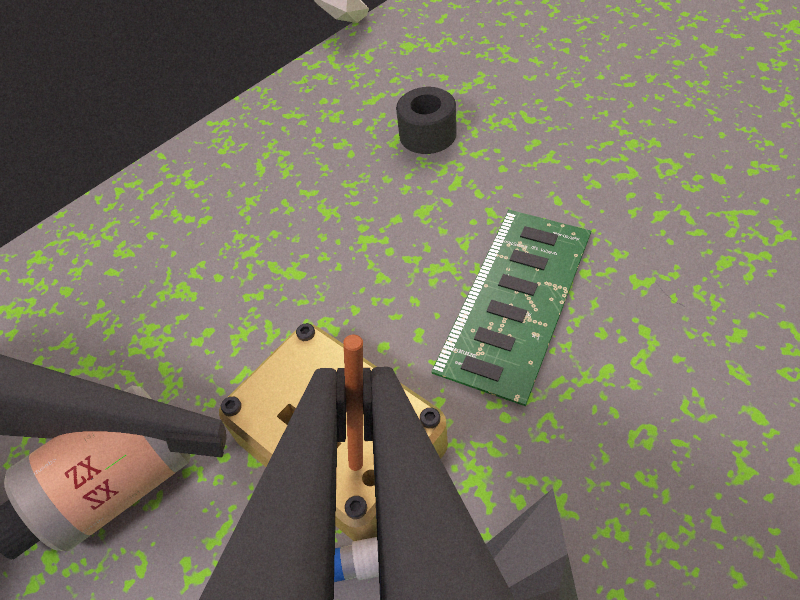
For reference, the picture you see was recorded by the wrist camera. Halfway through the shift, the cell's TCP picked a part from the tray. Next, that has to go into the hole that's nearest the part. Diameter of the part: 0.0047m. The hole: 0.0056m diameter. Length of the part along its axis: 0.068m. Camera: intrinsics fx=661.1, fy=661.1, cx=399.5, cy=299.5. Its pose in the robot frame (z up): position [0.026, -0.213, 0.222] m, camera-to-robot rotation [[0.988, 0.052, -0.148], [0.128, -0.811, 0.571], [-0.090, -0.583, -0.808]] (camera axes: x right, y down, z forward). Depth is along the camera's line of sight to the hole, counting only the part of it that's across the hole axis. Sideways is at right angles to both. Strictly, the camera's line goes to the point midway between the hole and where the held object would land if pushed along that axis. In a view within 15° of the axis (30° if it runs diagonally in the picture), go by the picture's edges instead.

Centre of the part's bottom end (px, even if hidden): (355, 464)
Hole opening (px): (370, 477)
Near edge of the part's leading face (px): (357, 469)
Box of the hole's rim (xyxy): [362, 469, 379, 486]
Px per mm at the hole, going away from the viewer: 3.0
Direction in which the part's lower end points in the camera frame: [-0.04, 0.62, 0.78]
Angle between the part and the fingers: 60.8 deg
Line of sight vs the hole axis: 22.1 deg
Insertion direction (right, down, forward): [0.09, 0.58, 0.81]
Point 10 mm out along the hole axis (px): (366, 465)
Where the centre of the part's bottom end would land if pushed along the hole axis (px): (356, 467)
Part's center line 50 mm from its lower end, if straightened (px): (327, 389)
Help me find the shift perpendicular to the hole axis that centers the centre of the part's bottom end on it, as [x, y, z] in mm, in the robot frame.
[4.9, -2.9, 0.0]
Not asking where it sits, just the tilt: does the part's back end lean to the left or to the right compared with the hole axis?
Right
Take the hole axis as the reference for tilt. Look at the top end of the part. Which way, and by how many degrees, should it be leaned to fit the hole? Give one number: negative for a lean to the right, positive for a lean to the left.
+8.1°
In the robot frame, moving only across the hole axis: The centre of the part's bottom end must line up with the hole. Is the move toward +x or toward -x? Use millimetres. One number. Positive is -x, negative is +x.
-4.9
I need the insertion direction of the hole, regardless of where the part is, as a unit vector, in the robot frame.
[0.00, 0.00, -1.00]
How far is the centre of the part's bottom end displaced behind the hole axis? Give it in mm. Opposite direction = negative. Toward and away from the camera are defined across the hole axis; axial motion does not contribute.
4.9
